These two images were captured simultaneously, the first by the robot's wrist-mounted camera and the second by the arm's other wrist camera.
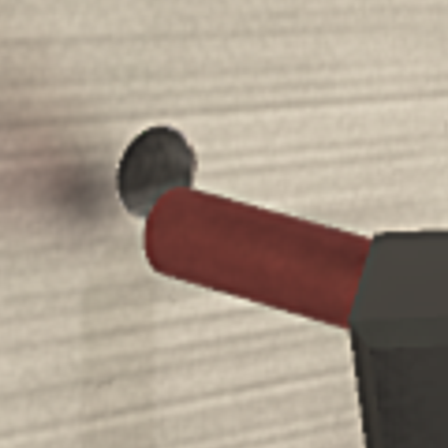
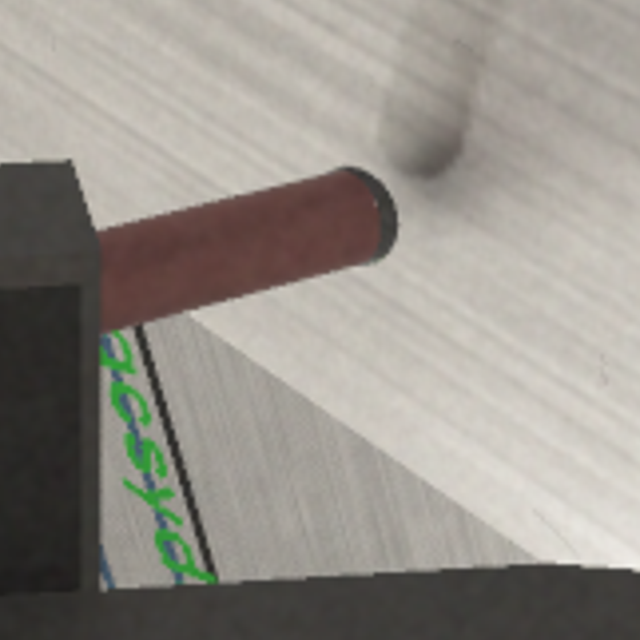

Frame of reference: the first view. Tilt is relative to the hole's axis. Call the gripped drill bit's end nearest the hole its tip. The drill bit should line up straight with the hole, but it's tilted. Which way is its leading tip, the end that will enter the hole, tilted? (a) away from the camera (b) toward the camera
b
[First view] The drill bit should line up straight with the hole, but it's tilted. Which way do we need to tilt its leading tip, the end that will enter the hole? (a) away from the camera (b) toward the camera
a
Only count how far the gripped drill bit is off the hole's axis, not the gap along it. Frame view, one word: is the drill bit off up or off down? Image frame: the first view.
down
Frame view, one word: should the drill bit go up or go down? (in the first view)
up
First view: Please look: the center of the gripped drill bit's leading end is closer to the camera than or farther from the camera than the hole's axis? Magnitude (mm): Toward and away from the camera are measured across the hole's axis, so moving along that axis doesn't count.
1 mm closer
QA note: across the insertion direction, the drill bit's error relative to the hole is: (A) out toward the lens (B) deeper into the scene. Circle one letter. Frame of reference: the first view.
A
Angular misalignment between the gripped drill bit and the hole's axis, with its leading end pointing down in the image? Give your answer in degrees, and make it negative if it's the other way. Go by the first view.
4
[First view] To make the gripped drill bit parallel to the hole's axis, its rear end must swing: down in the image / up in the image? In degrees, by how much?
4° down
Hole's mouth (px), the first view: [157, 173]
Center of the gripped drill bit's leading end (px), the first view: [168, 229]
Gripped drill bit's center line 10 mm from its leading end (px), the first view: [268, 257]
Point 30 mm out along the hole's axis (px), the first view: [419, 269]
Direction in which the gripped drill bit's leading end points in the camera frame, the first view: [-0.87, -0.25, 0.41]
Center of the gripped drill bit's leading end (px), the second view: [352, 216]
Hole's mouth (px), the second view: [355, 215]
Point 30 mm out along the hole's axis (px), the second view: [92, 331]
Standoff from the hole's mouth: 5 mm
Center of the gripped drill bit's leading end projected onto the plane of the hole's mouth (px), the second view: [393, 199]
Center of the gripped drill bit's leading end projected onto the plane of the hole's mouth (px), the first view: [128, 213]
